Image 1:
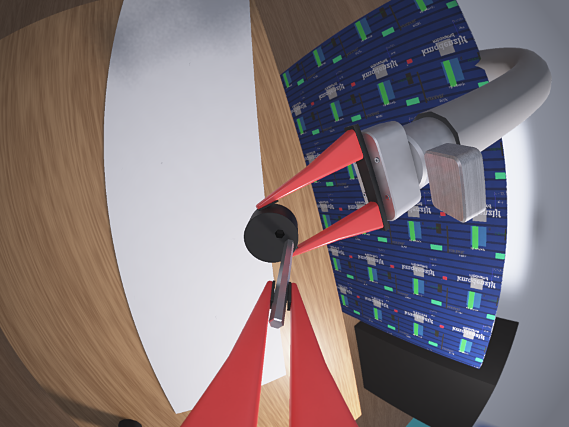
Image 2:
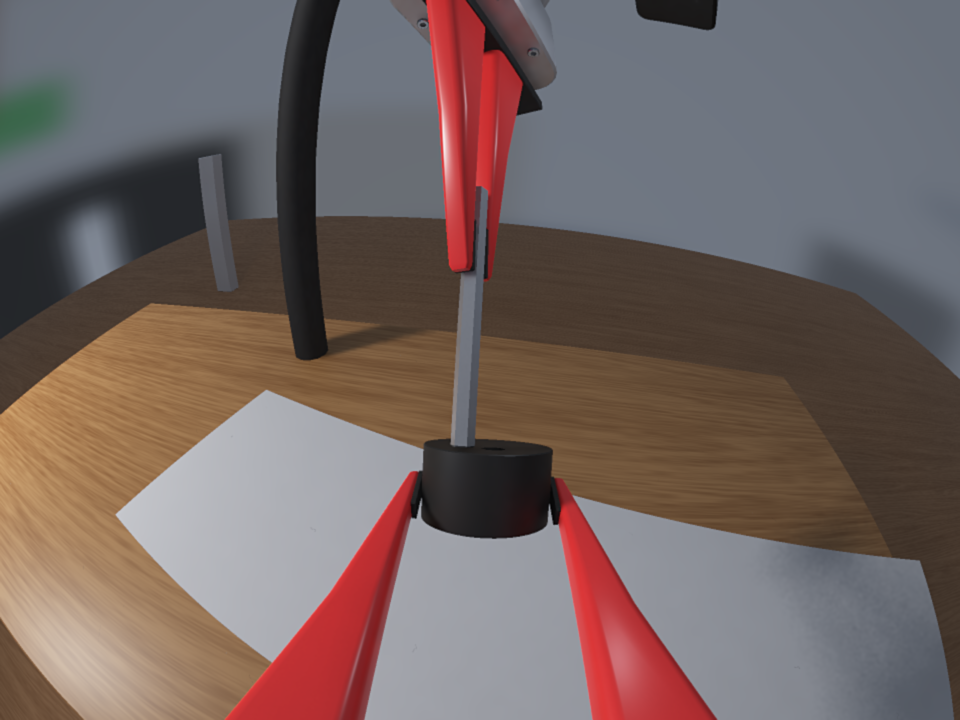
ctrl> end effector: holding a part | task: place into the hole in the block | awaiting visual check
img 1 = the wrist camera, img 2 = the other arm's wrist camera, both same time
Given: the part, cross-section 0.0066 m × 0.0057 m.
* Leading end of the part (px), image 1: (289, 243)
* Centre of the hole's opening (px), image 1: (279, 233)
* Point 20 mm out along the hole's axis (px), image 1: (278, 246)
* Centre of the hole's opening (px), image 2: (493, 448)
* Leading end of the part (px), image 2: (462, 446)
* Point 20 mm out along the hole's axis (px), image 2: (497, 377)
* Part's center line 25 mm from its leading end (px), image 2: (467, 355)
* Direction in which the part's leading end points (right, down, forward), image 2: [-0.05, 0.99, -0.14]
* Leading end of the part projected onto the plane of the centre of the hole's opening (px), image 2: (462, 449)
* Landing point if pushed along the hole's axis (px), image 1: (289, 242)
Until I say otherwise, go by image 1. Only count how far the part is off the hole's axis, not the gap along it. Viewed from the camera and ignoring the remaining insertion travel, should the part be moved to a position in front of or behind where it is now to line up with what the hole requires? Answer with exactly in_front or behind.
in_front
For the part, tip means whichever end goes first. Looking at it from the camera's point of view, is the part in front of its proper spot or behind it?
behind
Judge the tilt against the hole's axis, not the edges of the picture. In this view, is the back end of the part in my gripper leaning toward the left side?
Yes
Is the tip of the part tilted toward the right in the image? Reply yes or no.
yes
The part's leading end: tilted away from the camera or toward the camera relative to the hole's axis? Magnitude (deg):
2 degrees toward
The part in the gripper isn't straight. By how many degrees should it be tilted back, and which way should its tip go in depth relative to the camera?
2°, tip away from the camera
